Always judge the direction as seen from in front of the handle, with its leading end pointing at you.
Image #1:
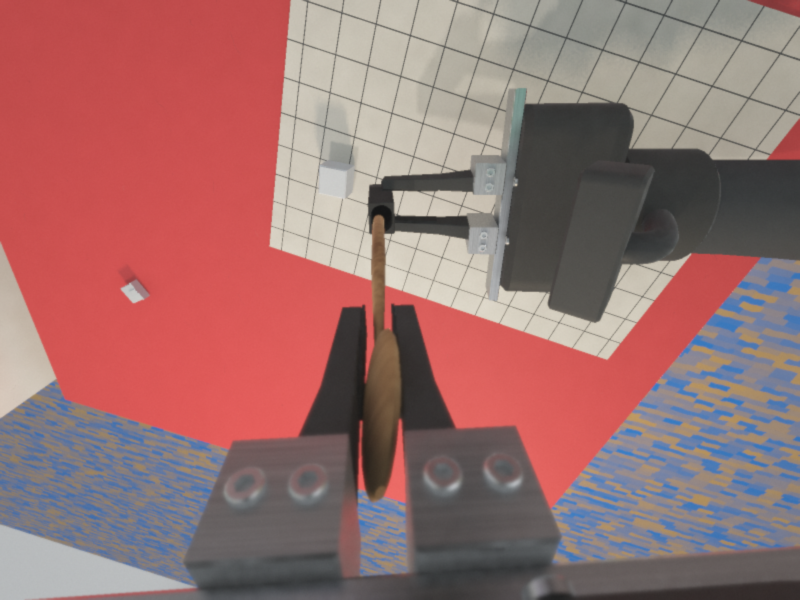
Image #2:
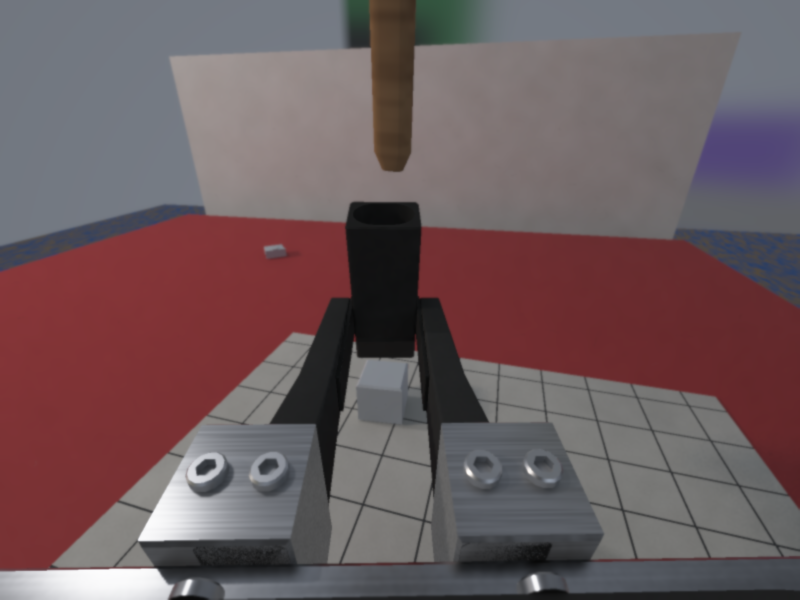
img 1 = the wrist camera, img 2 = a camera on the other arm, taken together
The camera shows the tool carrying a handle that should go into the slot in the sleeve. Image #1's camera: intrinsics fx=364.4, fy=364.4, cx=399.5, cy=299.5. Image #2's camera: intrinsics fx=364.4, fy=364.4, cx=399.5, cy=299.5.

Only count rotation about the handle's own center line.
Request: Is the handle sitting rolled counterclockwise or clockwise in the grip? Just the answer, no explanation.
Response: counterclockwise
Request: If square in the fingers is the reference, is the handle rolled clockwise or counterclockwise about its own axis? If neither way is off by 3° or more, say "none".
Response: counterclockwise
